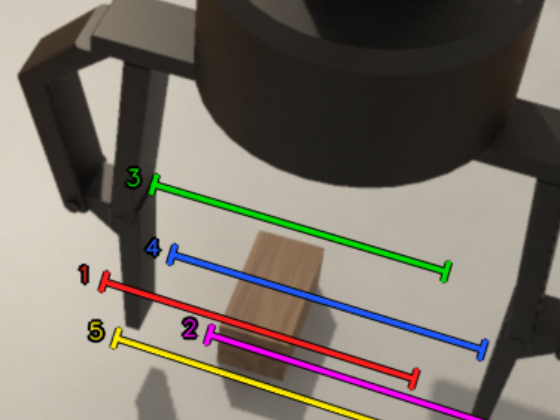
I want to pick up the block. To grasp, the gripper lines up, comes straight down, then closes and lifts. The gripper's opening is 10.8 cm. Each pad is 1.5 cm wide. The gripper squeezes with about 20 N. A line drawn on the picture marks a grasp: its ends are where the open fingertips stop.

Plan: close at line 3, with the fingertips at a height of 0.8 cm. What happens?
The fingers miss it, and close on air.
